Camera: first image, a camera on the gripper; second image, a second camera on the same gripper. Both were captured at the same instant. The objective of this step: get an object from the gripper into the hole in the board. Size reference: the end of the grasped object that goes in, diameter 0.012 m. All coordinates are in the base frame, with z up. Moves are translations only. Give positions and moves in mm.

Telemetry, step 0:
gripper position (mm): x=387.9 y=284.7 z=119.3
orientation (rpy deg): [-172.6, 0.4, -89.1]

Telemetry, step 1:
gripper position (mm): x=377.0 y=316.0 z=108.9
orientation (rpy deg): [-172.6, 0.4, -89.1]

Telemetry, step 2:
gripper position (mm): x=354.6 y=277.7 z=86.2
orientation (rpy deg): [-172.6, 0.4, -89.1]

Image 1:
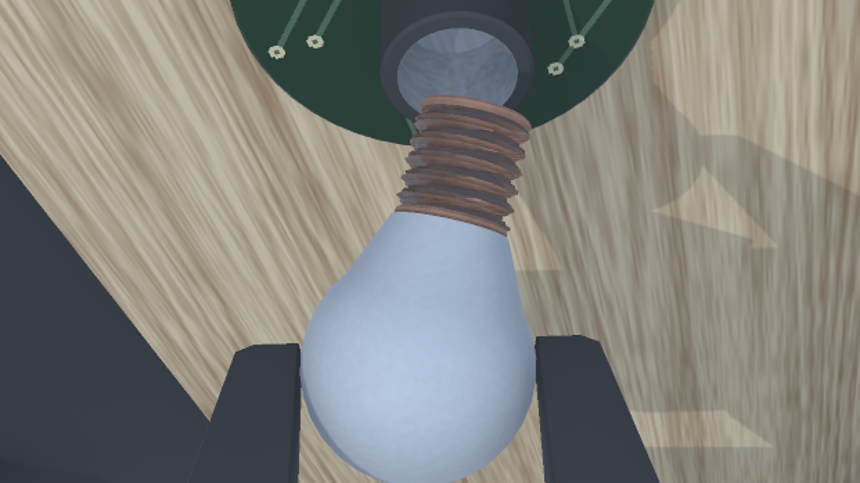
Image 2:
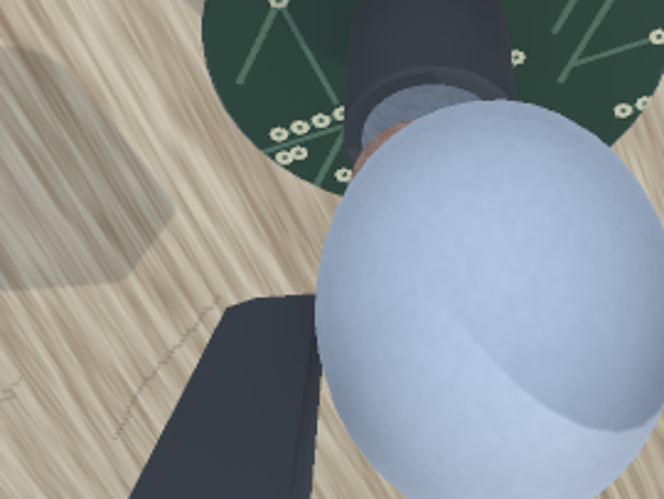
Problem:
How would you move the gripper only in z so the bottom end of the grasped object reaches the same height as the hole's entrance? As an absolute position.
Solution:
x=354.6 y=277.7 z=80.7
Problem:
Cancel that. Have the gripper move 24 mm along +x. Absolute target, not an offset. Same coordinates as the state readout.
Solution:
x=378.6 y=277.7 z=86.2
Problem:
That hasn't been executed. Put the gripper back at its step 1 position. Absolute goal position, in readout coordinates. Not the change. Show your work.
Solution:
Now at x=354.6 y=277.7 z=86.2
Move by x=22.4 y=38.3 z=22.7
x: 354.6 + 22.4 = 377.0
y: 277.7 + 38.3 = 316.0
z: 86.2 + 22.7 = 108.9
Answer: x=377.0 y=316.0 z=108.9
